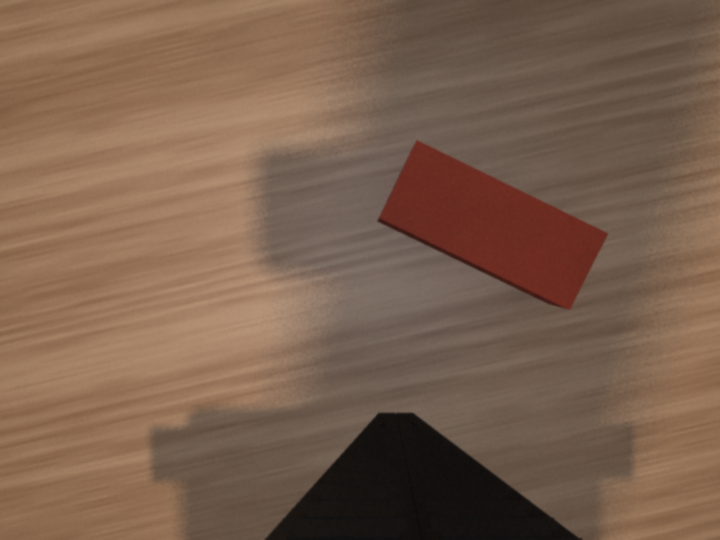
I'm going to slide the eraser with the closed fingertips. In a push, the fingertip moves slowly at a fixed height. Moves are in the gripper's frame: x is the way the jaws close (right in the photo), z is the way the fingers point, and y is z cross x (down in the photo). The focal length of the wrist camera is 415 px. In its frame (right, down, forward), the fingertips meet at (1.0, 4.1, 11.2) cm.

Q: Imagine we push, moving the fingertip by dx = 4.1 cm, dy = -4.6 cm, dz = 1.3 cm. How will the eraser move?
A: It slides, and turns counterclockwise by about 30° (seen from above).

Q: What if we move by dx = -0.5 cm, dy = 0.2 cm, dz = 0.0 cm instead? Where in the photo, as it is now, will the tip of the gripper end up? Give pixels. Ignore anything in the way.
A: (376, 424)

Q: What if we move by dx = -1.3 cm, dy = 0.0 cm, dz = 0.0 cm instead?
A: (348, 419)

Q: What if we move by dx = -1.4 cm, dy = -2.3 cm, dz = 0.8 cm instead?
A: (342, 329)

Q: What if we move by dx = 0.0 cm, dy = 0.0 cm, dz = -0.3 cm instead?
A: (396, 428)

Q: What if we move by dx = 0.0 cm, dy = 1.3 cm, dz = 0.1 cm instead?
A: (393, 454)
